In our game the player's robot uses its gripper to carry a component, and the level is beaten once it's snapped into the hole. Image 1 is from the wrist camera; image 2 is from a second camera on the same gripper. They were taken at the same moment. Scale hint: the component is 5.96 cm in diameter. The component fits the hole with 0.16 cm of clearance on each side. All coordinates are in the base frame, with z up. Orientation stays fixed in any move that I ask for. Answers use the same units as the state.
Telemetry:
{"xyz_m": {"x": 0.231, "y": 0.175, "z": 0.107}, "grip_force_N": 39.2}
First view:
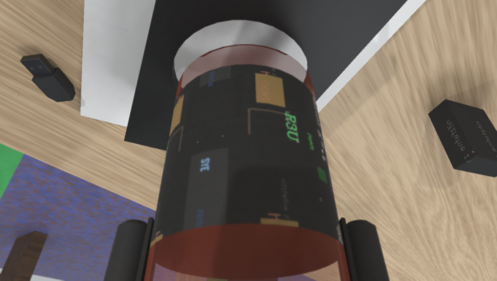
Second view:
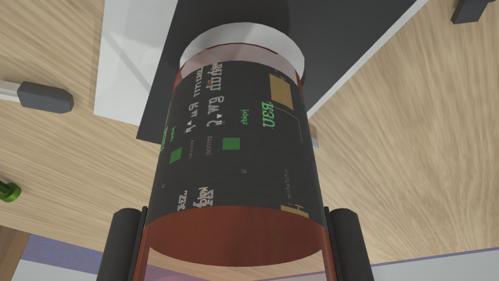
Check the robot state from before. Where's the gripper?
{"x": 0.231, "y": 0.175, "z": 0.107}

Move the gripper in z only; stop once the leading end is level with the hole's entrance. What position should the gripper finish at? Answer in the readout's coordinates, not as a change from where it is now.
{"x": 0.231, "y": 0.175, "z": 0.097}

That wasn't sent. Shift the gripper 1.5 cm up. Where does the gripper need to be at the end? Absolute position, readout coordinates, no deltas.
{"x": 0.231, "y": 0.175, "z": 0.122}

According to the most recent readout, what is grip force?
39.2 N
